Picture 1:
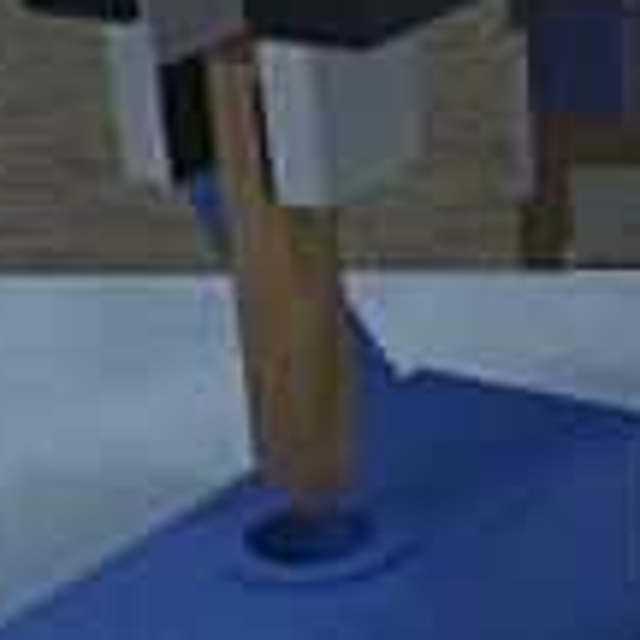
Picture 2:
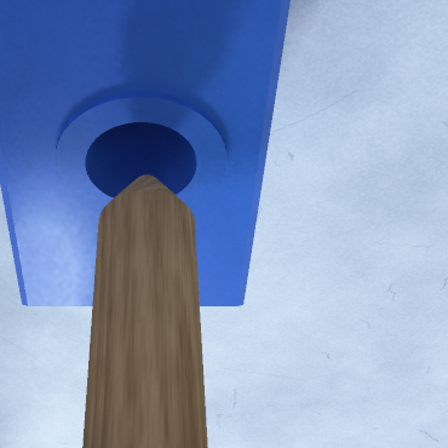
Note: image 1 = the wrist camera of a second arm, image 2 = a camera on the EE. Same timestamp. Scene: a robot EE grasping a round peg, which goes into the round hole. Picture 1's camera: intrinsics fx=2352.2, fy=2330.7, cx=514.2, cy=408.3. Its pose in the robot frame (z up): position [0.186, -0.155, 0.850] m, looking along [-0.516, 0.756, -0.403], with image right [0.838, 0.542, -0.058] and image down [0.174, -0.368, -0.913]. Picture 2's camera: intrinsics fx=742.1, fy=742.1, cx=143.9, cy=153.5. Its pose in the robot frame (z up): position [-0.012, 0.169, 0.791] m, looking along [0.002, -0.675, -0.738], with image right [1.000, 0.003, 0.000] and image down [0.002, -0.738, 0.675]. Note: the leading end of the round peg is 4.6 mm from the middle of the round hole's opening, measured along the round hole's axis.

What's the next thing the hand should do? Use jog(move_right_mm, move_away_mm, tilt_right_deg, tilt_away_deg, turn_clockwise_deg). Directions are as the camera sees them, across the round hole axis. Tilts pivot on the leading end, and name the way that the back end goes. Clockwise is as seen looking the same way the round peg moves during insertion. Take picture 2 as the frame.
jog(-1.0, 0.0, 0, 0, 0)
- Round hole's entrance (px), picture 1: (311, 534)
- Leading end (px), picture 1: (313, 508)
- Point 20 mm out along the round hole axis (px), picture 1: (297, 410)
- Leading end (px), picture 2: (146, 183)
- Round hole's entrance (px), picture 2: (141, 164)
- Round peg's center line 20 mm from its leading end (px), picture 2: (146, 278)
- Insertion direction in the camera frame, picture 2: [0.00, -0.67, 0.74]
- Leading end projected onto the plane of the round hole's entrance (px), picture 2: (146, 164)
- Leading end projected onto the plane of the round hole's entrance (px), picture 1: (316, 536)

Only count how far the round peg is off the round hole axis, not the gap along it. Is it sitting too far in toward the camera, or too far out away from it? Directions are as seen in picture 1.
Too far in toward the camera
